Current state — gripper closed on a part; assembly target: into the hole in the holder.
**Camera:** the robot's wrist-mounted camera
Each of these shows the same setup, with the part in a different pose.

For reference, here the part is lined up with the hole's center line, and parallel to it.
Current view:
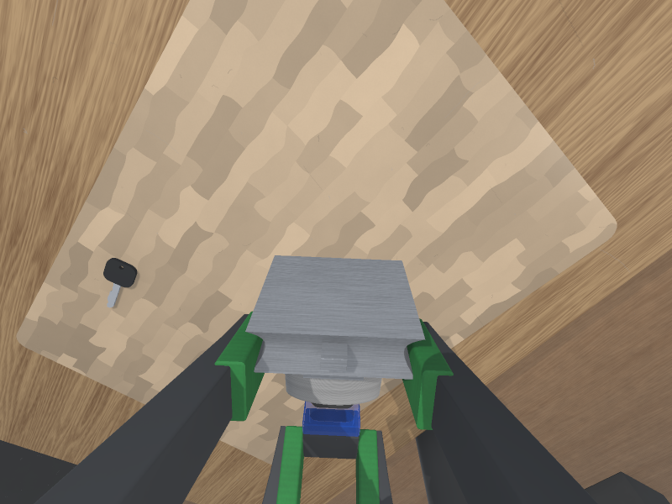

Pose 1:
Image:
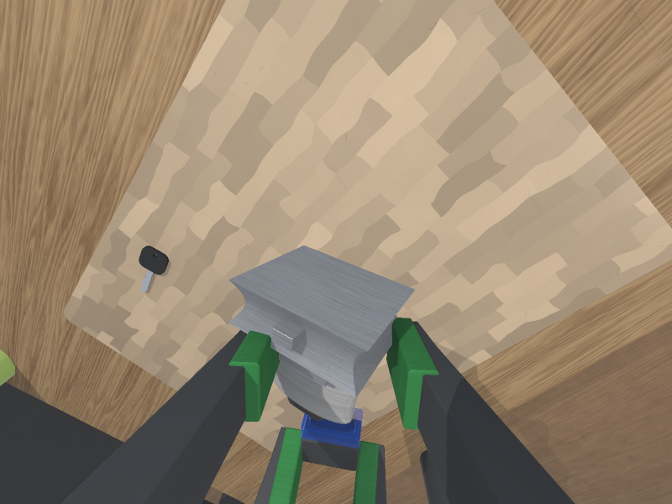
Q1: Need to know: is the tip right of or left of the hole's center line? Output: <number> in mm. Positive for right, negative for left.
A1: -11.1
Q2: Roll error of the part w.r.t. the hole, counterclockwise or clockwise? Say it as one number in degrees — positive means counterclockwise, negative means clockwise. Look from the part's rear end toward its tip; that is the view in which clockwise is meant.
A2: -21.8
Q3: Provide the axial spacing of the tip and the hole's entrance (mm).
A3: 7.0 mm
